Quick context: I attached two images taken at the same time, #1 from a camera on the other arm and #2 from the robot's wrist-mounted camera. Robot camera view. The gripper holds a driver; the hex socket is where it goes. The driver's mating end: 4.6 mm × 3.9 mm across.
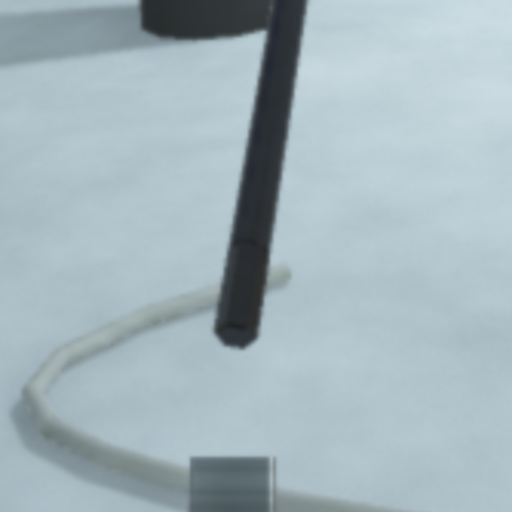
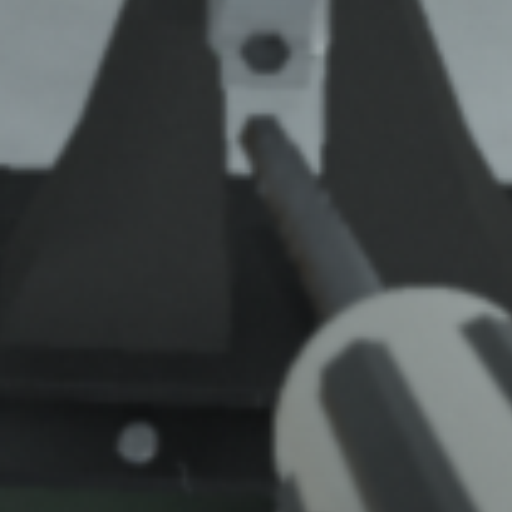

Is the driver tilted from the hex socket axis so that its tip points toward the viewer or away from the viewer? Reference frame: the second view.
away
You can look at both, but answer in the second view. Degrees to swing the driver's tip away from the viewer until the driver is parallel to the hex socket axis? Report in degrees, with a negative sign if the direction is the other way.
-21
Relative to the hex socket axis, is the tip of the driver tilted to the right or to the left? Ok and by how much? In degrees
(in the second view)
left, 7°
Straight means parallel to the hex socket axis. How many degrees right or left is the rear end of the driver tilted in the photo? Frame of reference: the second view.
7° right.
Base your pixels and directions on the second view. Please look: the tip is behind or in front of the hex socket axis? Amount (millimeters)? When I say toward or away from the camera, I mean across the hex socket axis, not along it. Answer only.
behind, 1.8 mm
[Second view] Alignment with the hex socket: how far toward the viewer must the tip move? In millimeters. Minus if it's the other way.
1.8
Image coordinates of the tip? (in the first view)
(235, 338)
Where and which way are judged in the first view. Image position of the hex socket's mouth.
(232, 462)
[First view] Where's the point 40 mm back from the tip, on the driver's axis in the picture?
(282, 48)
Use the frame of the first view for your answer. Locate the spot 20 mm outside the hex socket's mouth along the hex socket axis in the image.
(234, 253)
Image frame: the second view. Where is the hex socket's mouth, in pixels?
(265, 52)
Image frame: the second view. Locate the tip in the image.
(262, 136)
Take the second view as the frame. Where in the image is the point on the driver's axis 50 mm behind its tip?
(346, 294)
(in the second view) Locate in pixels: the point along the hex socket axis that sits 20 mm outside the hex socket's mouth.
(257, 175)
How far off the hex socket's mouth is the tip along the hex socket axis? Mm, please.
11.1 mm
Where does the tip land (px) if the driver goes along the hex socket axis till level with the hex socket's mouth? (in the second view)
(266, 70)
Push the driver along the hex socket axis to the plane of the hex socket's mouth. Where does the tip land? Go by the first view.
(234, 459)
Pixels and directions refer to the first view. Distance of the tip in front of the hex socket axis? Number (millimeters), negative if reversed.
1.8
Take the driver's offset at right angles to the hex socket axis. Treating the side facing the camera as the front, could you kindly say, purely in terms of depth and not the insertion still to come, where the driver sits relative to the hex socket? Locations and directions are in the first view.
In front of it
